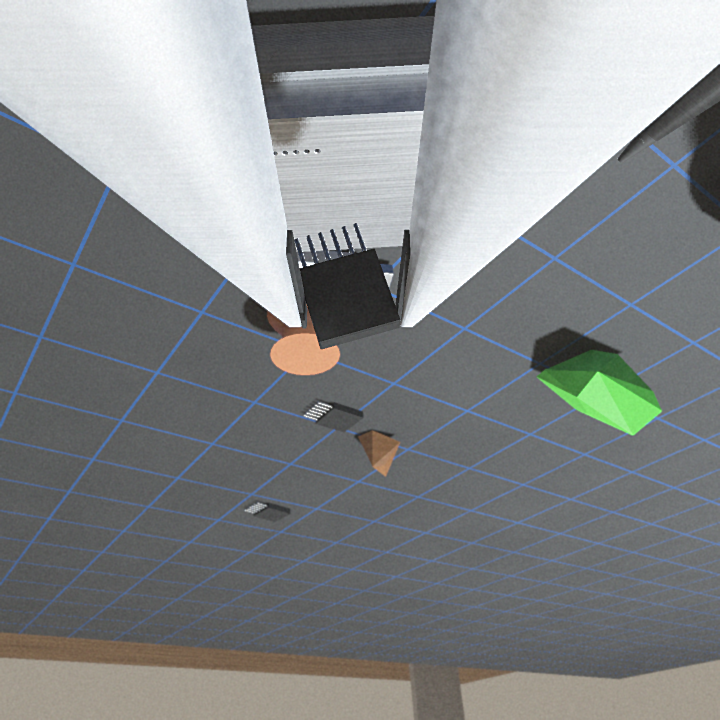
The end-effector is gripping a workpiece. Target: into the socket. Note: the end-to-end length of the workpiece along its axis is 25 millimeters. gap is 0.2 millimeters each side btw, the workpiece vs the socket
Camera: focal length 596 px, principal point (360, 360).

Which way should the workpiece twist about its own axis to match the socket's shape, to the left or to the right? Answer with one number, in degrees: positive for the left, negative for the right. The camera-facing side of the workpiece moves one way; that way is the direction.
+1
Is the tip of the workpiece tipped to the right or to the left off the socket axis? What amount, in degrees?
Left, 13 deg
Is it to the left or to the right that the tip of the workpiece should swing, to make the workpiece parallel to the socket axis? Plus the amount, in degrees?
Right, 13 deg
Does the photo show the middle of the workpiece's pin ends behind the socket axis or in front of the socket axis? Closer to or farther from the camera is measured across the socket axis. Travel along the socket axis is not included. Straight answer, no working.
In front
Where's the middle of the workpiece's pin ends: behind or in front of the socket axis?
In front
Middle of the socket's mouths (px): (290, 152)
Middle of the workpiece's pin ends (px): (326, 232)
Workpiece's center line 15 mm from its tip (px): (346, 293)
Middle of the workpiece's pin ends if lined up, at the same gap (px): (293, 254)
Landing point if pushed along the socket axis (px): (321, 125)
